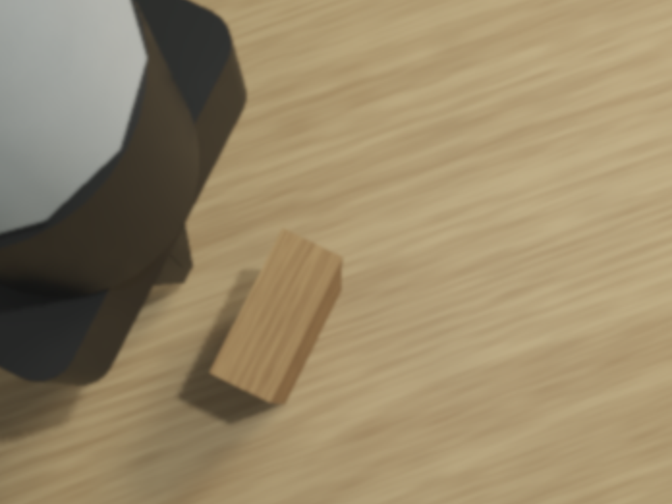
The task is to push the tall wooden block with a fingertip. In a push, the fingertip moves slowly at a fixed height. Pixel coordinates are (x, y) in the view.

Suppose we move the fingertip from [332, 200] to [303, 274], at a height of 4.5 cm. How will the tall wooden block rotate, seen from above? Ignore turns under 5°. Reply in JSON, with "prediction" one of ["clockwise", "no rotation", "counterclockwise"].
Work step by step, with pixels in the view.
In the view, it goes mostly down.
The center of mass is at [284, 326].
The push's line passes through the center of mass.
Pushing down, through the center of mass, slides it with almost no turn.
Answer: {"prediction": "no rotation"}
